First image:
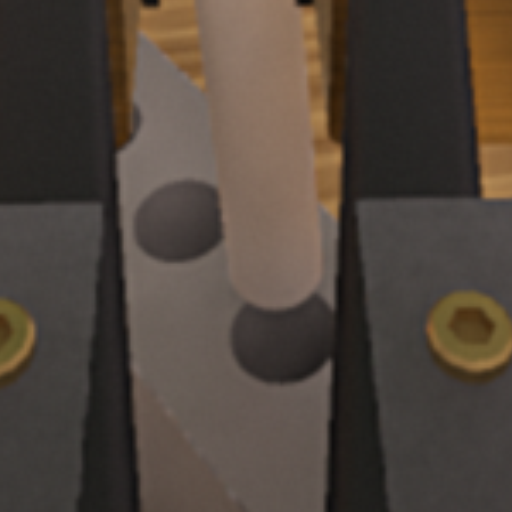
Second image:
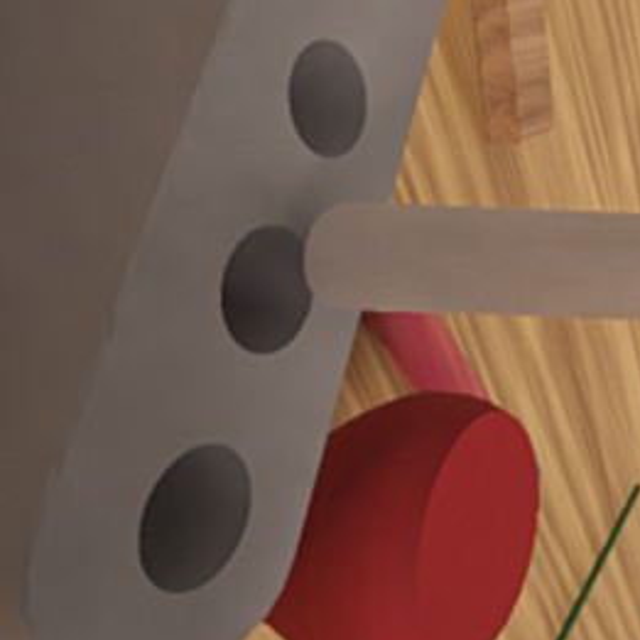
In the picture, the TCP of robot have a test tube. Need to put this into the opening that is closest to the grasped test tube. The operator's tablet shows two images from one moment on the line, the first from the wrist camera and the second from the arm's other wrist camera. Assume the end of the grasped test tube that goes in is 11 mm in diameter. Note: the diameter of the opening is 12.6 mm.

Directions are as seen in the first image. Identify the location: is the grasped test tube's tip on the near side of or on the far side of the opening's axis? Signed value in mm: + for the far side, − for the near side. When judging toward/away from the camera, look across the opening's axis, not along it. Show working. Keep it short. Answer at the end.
The first image: tip at x=276, y=272, opening at x=284, y=333
The second image: tip at x=336, y=254, opening at x=270, y=289
Let g be the gap along the axis, d the offset away from the first image's camera, and s the offset to the right in the first image
s ≈ 0.4 mm
In the first image it looks 6.4 mm out along the axis: 0.59 g + 0.8 d = 6.4
In the second image it looks -3.5 mm across the axis (down is positive): -0.68 d + 0.74 s = -3.5
Solving: g = 3.3 mm, d = 5.6 mm
Answer: +5.6
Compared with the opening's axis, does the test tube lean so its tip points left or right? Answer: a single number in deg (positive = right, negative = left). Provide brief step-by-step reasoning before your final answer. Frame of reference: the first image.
Tip at x=276, y=272
30 mm back along its center line: x=256, y=82
If it were straight, that would be at x=243, y=82
The difference has a component of 12.7 px right
At about 9.33 px/mm, that's 12.7 / 9.33 = 1.4 mm
Its back end leans asin(1.4 / 30) = 3° that way, so its tip points left
Answer: -3
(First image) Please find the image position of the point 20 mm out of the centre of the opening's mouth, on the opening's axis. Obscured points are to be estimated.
x=262, y=211
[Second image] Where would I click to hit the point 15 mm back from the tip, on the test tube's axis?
x=486, y=260
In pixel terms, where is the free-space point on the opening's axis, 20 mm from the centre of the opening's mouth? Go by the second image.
x=477, y=289
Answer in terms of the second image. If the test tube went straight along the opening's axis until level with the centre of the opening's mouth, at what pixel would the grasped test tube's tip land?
x=303, y=254
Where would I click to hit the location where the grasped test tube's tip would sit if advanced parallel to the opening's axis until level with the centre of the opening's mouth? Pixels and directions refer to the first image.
x=279, y=291
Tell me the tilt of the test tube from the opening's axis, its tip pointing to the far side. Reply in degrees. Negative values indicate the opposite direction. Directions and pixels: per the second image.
-1
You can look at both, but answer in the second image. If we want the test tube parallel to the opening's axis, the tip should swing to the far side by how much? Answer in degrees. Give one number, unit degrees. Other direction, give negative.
+1
